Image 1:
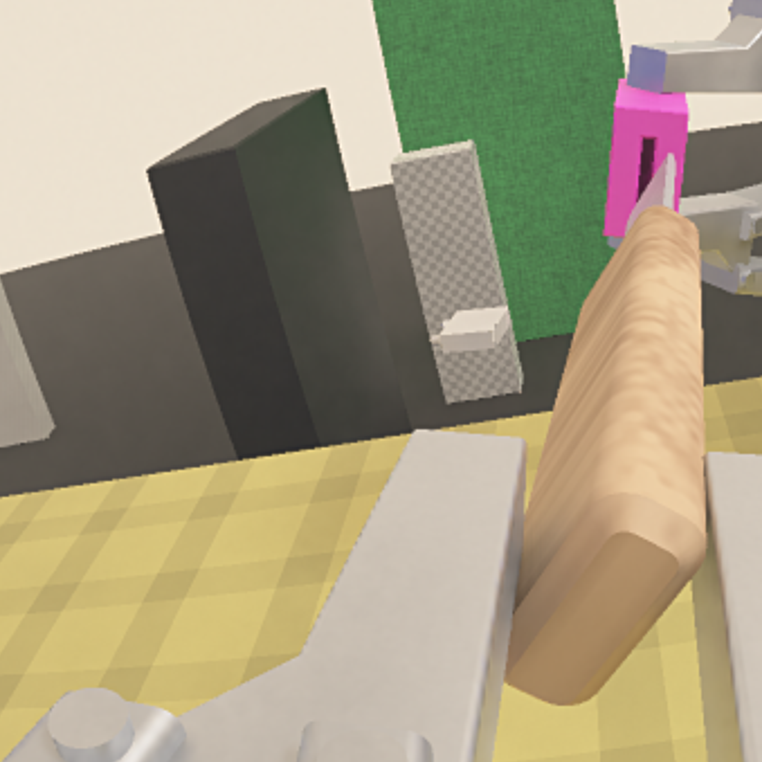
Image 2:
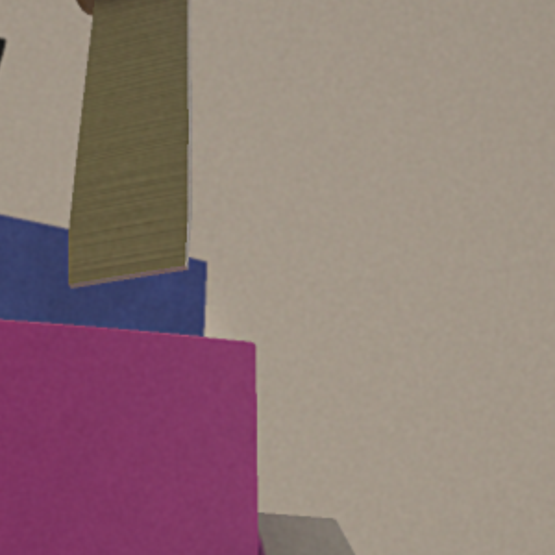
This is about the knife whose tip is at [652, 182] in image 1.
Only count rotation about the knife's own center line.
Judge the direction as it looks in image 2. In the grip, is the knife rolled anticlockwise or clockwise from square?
anticlockwise
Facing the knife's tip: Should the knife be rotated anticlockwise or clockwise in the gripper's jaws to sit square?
clockwise
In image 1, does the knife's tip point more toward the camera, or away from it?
away
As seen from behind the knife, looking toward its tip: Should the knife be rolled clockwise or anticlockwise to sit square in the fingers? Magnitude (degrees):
anticlockwise, 26°
